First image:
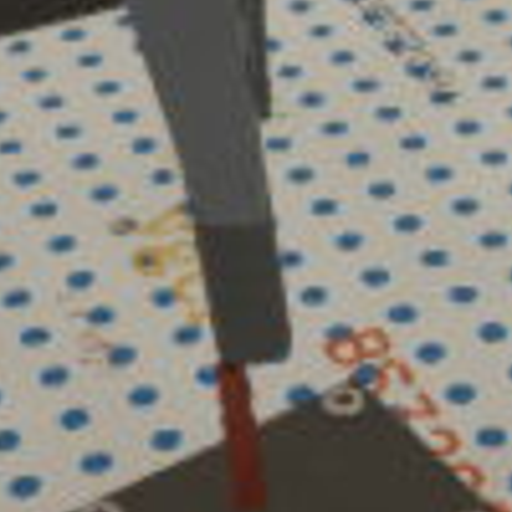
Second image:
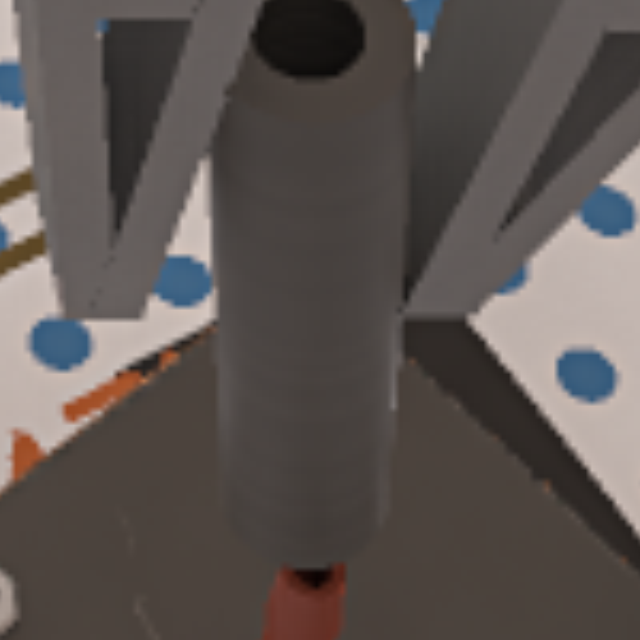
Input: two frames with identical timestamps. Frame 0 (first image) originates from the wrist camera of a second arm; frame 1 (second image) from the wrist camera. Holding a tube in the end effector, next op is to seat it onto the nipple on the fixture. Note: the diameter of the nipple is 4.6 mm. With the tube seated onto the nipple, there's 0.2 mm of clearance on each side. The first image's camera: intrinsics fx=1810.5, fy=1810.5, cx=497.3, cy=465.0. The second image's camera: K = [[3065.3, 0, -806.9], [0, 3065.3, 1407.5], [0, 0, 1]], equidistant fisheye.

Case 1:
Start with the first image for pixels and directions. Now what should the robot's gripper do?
Tilt the tube's rear end 6° toward the camera, pivoting on its bottom. Shift the tube 3 mm left. Then push it straight on.

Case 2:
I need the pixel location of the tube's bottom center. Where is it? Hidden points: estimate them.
[254, 345]

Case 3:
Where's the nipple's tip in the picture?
[230, 364]

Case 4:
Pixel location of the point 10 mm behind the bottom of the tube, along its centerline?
[242, 274]

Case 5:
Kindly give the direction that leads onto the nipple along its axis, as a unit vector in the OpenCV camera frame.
[0.01, 0.72, 0.69]

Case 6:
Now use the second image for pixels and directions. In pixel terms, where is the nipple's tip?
[314, 569]

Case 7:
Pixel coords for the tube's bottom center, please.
[303, 495]

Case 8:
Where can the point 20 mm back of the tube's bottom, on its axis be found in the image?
[307, 314]

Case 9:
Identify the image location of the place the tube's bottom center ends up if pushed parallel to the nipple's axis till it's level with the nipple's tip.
[298, 519]

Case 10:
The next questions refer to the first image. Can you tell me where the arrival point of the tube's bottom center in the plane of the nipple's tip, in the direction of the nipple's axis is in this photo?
[256, 362]
